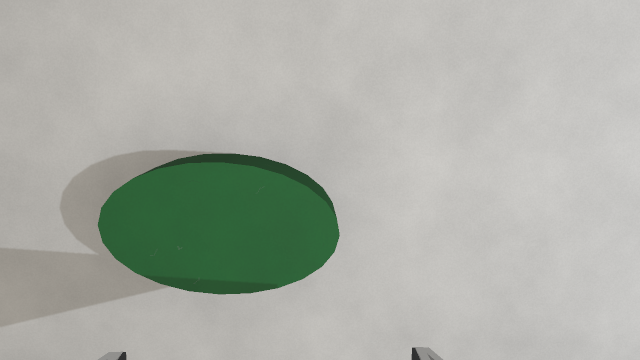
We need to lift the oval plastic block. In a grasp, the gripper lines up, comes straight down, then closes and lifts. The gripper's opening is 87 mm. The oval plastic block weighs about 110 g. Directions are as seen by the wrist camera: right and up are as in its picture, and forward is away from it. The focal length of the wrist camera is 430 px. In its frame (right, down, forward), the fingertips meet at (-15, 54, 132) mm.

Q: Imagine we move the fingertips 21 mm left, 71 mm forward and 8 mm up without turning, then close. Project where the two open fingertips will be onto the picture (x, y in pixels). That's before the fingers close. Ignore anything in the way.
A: (150, 278) and (336, 276)

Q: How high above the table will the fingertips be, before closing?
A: 8 mm

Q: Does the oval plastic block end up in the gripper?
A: No

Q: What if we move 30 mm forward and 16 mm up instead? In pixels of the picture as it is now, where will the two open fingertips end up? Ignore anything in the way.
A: (163, 280) and (394, 278)

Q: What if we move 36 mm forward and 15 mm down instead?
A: (168, 357) and (392, 354)
